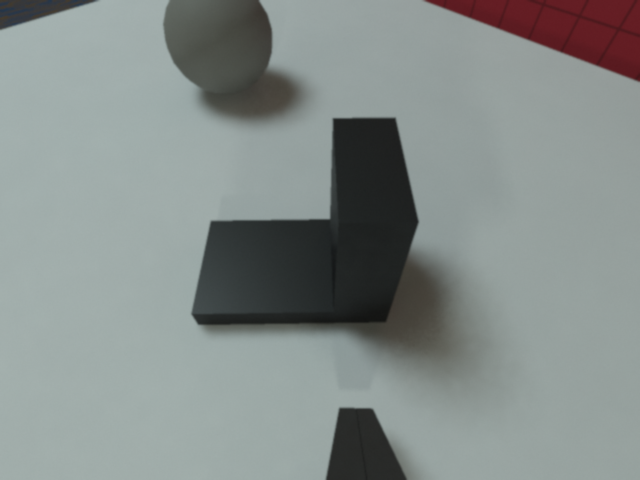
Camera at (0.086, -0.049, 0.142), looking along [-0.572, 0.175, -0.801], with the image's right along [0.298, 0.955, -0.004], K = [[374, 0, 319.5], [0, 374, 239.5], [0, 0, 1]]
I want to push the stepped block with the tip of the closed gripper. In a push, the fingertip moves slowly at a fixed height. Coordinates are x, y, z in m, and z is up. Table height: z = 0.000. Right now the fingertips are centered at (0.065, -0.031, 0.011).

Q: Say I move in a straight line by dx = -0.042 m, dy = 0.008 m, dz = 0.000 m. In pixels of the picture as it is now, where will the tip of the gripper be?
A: (337, 300)

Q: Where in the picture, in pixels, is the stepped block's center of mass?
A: (331, 241)

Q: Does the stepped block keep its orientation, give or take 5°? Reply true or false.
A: true

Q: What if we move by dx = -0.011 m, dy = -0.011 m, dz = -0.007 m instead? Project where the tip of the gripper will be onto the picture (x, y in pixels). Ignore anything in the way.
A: (312, 402)

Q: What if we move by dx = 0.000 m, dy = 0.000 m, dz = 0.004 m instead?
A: (356, 417)
